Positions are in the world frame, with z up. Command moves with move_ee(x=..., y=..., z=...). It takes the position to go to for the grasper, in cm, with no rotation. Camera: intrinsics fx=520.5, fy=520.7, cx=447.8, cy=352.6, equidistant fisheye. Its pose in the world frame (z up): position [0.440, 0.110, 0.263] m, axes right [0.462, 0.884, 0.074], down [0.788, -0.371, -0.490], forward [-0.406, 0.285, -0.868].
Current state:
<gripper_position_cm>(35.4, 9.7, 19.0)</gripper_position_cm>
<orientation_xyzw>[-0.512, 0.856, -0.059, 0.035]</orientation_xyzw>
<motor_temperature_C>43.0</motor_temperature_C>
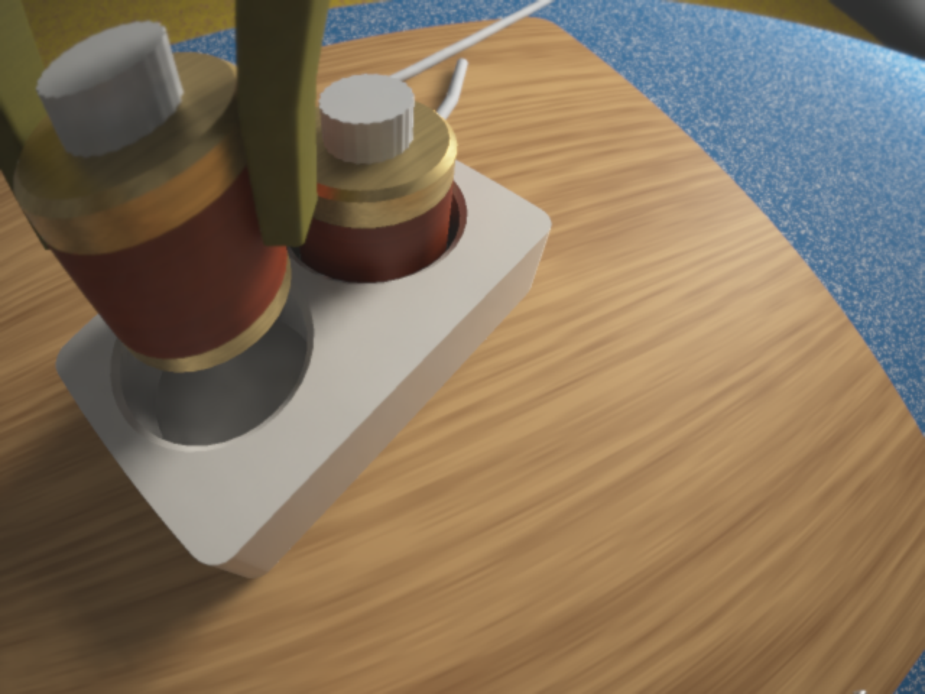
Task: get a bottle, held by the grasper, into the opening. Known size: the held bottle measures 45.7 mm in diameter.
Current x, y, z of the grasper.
(35.4, 9.7, 19.0)

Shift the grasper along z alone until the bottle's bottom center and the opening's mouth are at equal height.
move_ee(x=35.4, y=9.7, z=17.9)
